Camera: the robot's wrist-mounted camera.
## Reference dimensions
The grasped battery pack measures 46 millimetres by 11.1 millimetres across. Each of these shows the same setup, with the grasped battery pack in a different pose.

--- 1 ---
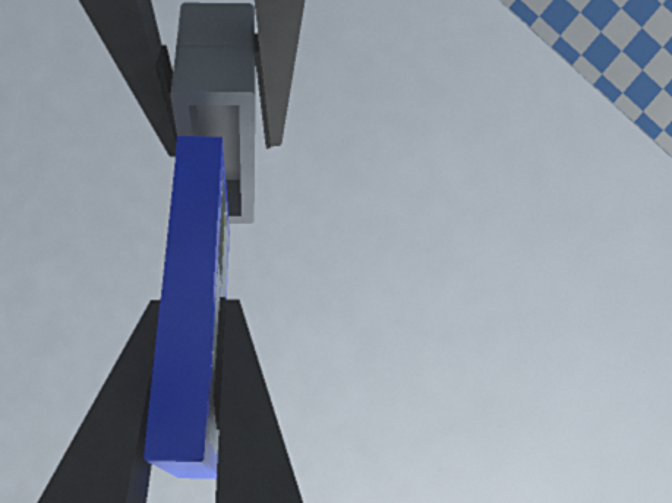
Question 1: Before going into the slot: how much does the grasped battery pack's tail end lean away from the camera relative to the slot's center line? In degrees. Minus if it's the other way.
4

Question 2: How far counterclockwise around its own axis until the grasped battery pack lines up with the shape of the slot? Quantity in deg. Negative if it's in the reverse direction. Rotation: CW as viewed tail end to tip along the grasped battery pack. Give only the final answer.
0

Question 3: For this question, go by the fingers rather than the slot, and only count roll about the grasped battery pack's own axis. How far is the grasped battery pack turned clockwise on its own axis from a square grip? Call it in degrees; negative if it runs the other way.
0
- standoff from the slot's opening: 10.1 mm

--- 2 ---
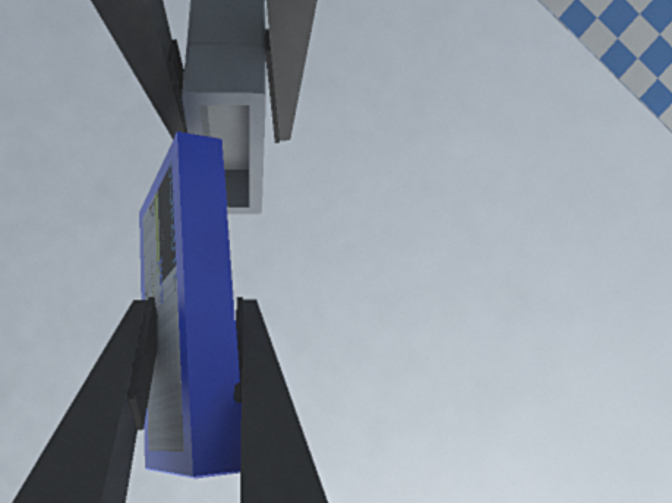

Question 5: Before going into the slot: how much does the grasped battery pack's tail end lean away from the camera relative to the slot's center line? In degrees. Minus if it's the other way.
8

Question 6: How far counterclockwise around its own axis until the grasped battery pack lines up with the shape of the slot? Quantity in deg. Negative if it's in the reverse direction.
22

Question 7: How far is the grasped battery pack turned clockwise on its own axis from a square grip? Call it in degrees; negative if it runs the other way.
23
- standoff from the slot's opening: 13.2 mm

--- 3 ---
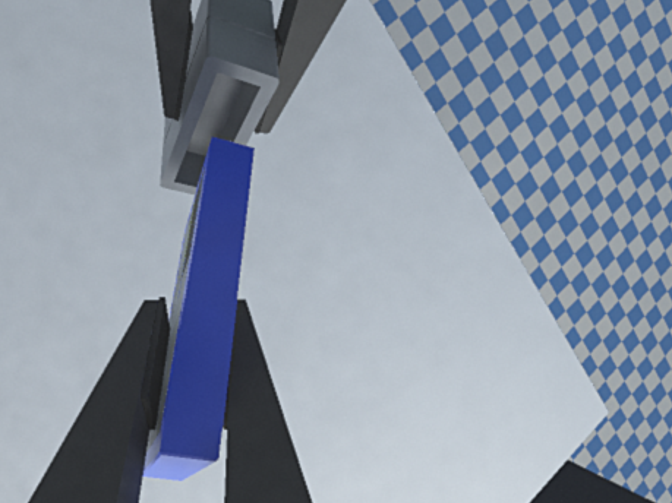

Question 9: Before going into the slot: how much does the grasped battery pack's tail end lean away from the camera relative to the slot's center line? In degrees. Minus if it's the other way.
3

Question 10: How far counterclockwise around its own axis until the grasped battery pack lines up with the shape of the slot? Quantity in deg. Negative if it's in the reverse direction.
-7

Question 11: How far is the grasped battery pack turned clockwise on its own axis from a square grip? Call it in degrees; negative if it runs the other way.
15
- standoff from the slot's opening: 24.2 mm

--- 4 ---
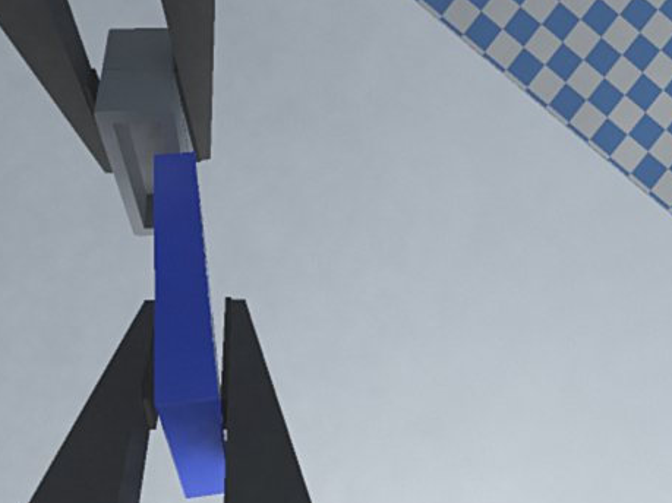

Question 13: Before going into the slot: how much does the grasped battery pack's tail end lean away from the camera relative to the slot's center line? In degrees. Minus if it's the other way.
-12

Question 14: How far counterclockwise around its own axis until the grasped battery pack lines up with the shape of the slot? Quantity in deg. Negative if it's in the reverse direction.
0

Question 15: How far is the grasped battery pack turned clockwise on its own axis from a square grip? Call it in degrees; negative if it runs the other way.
-1
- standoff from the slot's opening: 13.8 mm

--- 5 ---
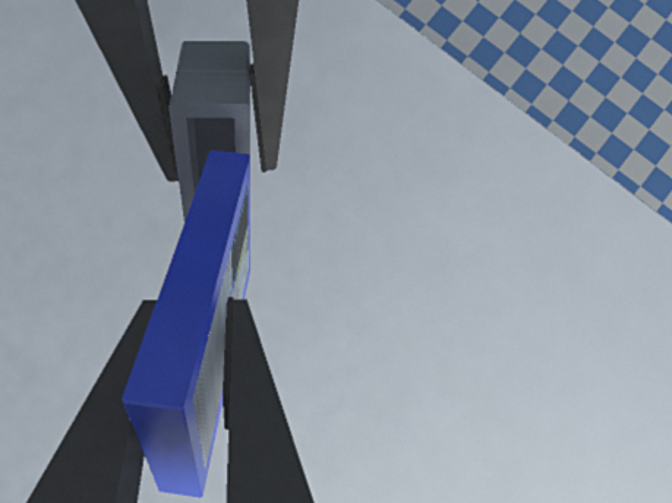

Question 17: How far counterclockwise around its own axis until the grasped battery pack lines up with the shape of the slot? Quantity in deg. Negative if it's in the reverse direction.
0

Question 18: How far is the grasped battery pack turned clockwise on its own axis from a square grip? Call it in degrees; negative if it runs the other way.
0
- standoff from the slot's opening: 6.9 mm
